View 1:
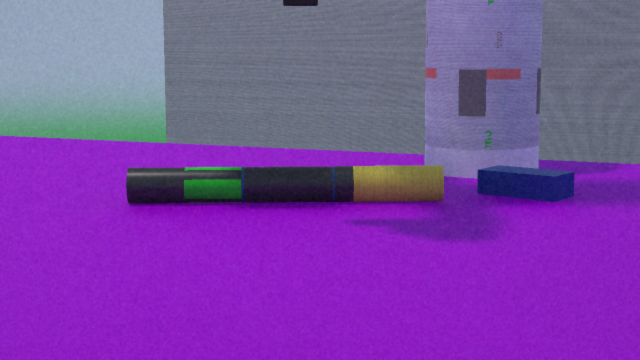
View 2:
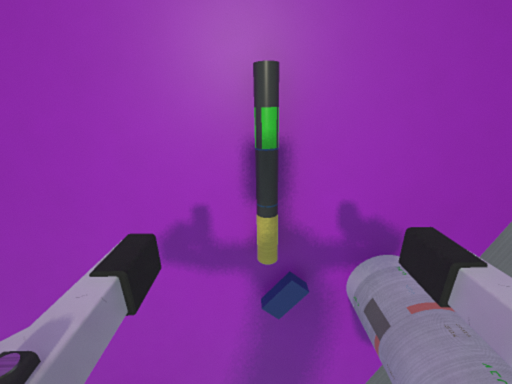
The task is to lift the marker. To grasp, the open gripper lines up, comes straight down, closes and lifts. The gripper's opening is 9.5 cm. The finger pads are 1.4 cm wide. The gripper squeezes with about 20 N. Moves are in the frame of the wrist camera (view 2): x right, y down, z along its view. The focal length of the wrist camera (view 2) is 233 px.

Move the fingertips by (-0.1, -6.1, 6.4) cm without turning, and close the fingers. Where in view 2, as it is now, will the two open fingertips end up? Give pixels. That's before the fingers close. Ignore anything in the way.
(196, 135) and (339, 132)

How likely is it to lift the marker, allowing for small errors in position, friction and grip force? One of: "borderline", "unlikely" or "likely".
likely

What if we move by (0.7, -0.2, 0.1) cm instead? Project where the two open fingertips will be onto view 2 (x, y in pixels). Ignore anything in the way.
(179, 247) and (418, 241)

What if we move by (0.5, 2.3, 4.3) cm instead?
(198, 272) and (363, 268)

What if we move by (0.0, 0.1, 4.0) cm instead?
(188, 234) and (357, 230)

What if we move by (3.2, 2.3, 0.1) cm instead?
(242, 309) and (480, 303)
